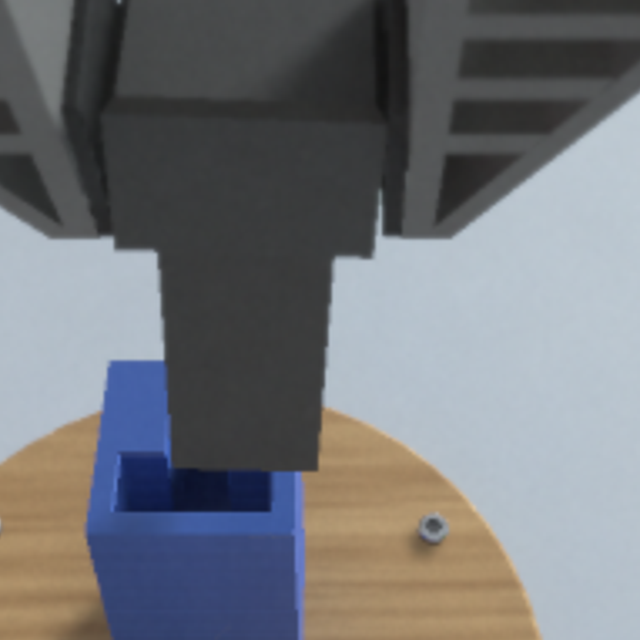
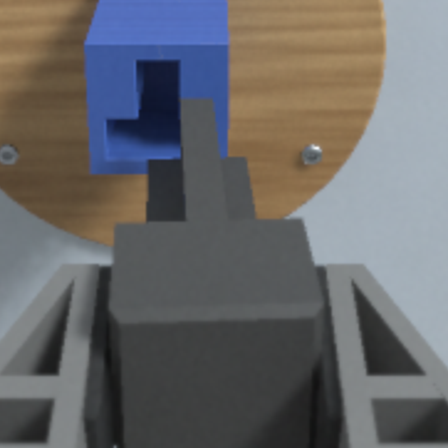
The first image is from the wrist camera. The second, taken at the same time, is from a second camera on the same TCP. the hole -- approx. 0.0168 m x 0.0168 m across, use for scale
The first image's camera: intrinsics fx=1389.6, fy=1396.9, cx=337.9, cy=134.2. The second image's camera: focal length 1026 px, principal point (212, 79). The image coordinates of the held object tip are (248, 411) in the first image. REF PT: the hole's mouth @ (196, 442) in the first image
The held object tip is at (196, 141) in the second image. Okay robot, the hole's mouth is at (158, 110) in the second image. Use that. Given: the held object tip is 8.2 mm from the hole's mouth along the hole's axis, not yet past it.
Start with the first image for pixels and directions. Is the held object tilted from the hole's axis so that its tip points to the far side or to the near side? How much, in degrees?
2° to the far side
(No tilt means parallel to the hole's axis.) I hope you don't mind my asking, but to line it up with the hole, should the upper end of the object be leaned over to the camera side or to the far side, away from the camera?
Far side
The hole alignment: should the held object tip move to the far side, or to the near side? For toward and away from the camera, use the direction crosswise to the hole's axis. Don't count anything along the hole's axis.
far side
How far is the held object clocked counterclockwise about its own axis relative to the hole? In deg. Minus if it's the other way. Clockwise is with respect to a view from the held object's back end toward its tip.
0
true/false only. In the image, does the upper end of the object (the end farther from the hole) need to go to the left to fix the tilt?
true
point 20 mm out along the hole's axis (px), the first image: (182, 335)
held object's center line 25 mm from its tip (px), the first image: (249, 268)
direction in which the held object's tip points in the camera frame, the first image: [-0.05, 0.69, 0.73]
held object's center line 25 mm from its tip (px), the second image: (203, 228)
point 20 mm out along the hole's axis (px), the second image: (151, 168)
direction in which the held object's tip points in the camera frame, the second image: [-0.05, -0.40, 0.92]
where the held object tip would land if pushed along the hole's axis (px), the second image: (197, 118)
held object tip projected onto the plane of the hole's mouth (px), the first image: (251, 452)
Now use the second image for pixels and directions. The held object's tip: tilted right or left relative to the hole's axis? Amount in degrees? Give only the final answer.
3° left
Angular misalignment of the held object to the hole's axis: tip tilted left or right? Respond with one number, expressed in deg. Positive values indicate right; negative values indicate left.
-3
